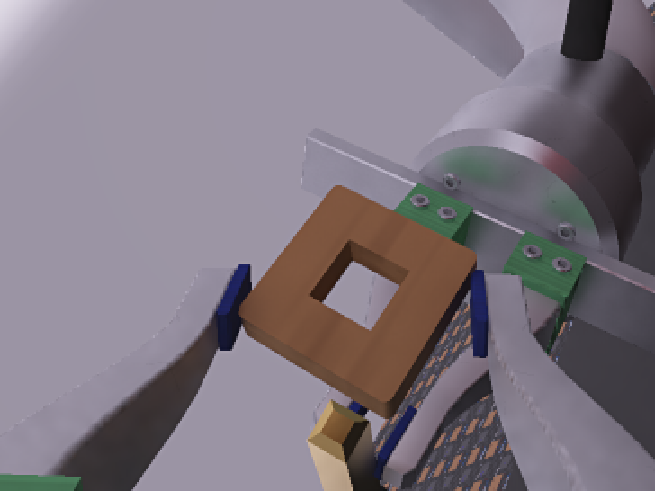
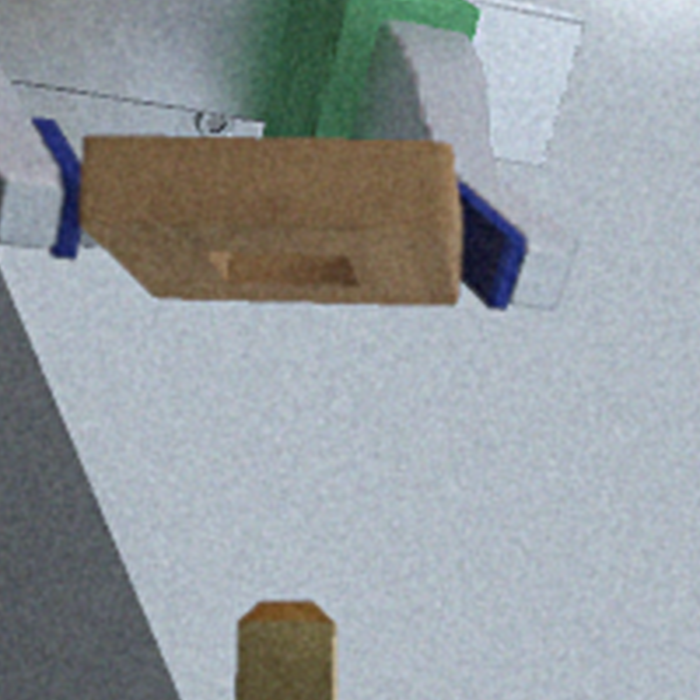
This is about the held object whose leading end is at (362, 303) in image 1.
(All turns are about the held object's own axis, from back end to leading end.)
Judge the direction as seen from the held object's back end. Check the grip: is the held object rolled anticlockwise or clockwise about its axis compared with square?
Clockwise
